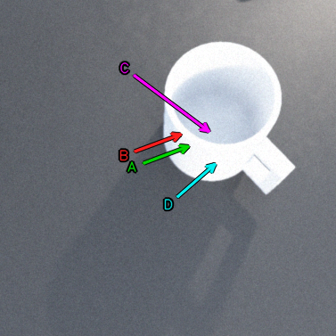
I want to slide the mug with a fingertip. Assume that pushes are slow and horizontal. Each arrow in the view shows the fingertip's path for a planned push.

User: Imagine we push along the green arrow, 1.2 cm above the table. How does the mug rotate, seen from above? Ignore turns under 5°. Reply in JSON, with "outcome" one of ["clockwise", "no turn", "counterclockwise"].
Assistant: {"outcome": "no turn"}
